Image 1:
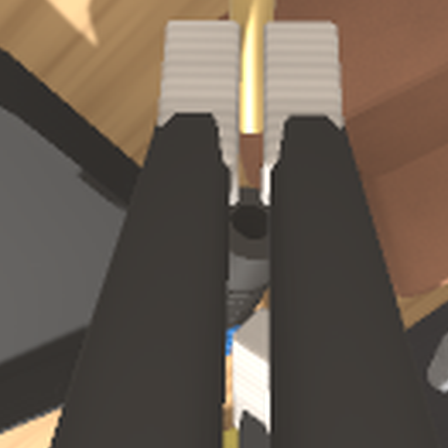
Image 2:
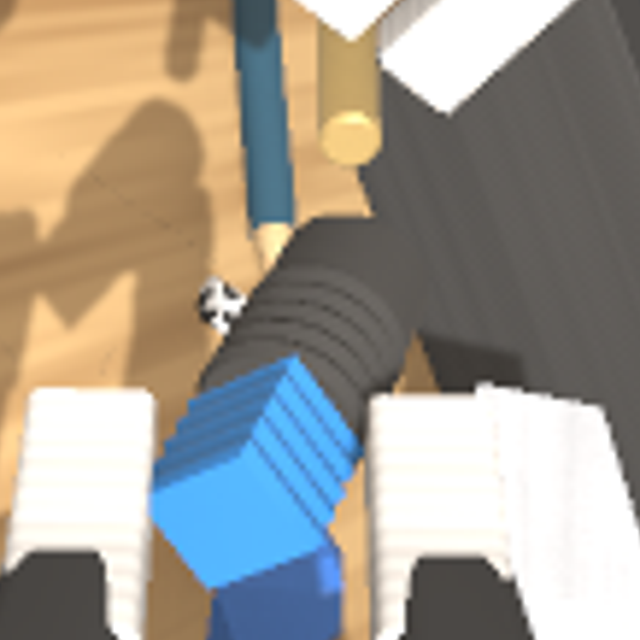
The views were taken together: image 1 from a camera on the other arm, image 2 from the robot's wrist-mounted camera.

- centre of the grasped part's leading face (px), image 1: [251, 221]
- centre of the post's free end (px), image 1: [251, 122]
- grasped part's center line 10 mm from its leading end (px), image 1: [234, 255]
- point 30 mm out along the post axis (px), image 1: [251, 260]
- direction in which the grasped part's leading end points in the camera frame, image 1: [0.32, -0.64, -0.70]
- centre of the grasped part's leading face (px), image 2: [354, 279]
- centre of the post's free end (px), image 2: [350, 143]
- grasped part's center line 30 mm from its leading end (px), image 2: [245, 486]
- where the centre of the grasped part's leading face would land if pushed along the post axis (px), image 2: [349, 143]
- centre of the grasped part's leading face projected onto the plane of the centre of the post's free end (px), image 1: [251, 122]

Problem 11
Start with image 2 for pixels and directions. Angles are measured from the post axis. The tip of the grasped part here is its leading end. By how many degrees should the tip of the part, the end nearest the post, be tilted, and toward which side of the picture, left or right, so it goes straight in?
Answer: 17° to the left

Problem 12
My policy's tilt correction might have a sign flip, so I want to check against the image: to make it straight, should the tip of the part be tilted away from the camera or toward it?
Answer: The tip should be tilted toward the camera.

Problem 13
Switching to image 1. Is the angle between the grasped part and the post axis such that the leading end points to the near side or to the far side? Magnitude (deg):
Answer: near side, 8°
